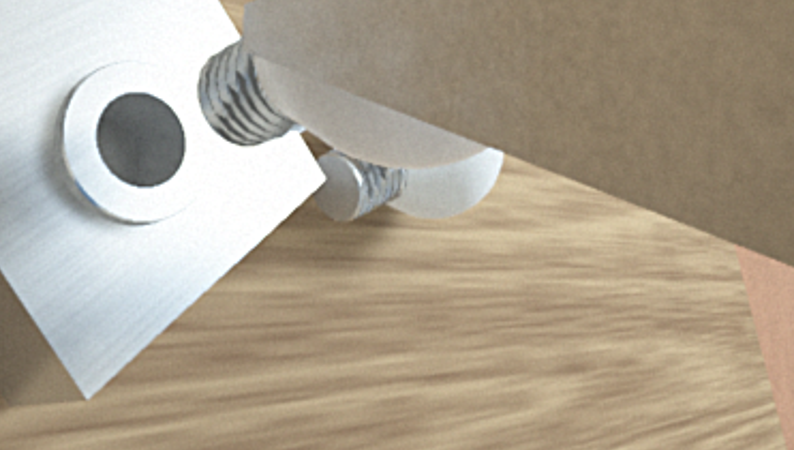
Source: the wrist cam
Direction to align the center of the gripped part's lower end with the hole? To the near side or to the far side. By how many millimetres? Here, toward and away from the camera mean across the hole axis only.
Near side, 4 mm

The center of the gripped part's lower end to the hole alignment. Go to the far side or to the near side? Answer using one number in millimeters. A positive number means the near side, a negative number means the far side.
4

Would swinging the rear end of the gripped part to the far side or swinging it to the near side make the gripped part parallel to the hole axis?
Far side

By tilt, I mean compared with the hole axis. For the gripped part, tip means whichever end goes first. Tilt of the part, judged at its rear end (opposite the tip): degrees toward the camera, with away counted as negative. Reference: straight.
2.9°
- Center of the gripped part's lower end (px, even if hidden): (240, 98)
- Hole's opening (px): (143, 138)
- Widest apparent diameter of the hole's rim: 100 px
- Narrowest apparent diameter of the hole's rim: 89 px
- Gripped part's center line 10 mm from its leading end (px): (276, 80)
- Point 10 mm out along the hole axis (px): (173, 123)

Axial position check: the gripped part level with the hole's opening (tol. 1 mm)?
No
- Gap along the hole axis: 24 mm
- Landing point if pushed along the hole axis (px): (162, 135)
